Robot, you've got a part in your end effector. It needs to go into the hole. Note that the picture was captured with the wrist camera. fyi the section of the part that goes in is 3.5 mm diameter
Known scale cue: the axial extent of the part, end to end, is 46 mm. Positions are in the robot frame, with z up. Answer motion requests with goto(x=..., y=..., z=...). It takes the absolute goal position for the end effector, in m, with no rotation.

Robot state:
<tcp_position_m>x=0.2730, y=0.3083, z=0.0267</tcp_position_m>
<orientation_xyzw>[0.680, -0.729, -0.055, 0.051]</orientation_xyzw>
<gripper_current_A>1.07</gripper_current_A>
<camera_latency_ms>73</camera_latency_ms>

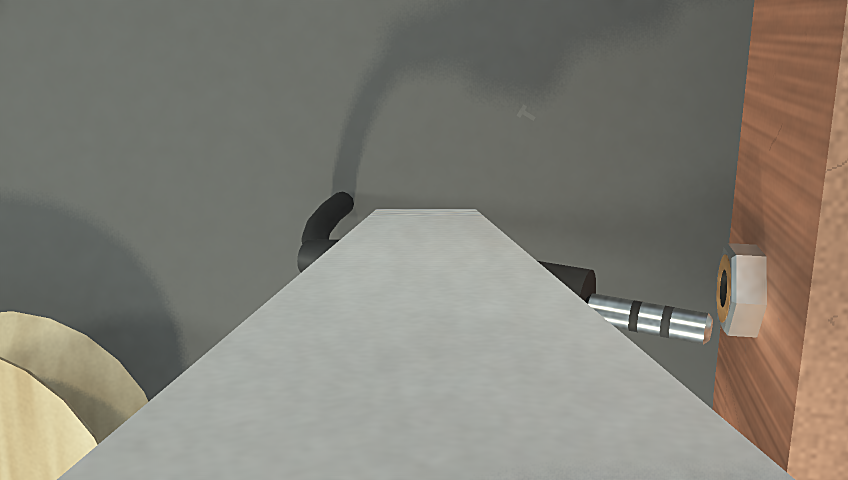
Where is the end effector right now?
x=0.2730, y=0.3083, z=0.0267
